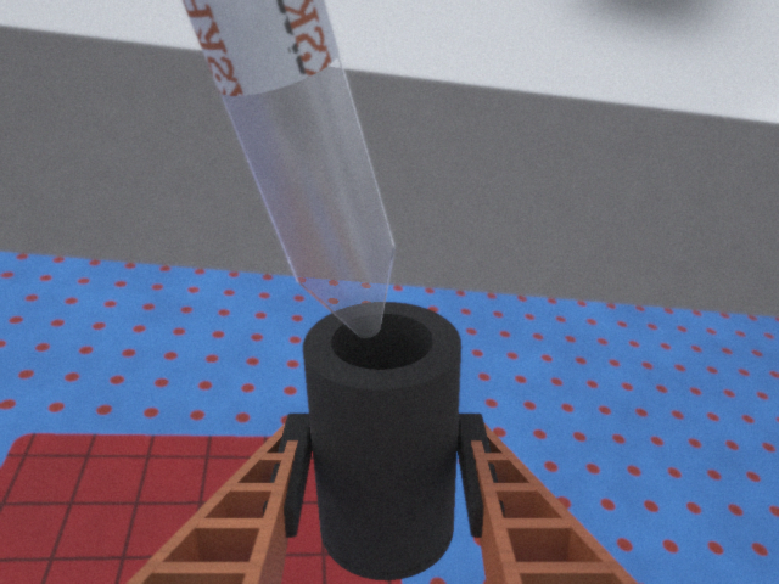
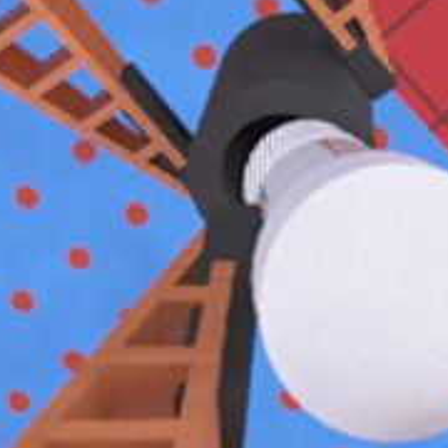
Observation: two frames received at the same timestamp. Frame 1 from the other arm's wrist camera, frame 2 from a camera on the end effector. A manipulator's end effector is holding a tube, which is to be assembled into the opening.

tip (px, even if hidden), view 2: (299, 172)
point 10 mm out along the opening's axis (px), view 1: (380, 298)
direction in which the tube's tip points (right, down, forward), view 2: [-0.11, 0.06, 0.99]
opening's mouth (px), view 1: (382, 339)
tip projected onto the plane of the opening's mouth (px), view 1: (368, 336)
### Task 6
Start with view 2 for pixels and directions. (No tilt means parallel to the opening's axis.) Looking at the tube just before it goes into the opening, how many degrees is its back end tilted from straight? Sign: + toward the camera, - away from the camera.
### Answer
+14°
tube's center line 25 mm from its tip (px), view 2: (311, 189)
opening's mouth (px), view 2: (282, 172)
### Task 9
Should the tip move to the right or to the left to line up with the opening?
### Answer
left
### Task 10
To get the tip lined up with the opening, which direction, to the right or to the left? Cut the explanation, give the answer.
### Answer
left
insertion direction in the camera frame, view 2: [0.00, -0.17, 0.99]
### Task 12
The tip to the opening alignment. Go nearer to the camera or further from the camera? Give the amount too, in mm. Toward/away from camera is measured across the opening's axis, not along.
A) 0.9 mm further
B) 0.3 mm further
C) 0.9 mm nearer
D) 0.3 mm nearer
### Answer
A
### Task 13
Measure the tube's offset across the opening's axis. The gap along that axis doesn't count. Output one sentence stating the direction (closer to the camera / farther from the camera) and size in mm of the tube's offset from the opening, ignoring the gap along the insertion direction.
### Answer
The tube is 0.9 mm closer to the camera.
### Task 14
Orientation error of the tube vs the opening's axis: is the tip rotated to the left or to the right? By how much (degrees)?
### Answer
5 deg left
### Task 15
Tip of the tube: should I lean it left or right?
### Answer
Right.
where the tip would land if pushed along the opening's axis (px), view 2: (299, 169)
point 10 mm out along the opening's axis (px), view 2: (279, 192)
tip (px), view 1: (368, 330)
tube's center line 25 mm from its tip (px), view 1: (334, 231)
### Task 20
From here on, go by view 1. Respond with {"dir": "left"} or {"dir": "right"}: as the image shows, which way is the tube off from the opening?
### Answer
{"dir": "left"}
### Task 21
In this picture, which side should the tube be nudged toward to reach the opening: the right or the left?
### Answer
It should be nudged toward the right.
